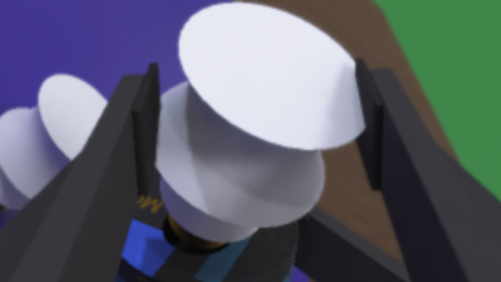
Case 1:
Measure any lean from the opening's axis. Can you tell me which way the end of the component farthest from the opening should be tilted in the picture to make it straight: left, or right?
Left
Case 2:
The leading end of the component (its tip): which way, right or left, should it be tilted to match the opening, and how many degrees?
Right, 14°
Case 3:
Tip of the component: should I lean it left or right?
Right.
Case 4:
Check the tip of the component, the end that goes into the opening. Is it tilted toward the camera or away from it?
Away from it
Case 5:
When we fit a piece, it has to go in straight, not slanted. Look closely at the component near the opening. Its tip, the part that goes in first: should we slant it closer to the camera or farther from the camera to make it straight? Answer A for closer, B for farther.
A
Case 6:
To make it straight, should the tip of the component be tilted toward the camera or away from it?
The tip should be tilted 13° toward the camera.
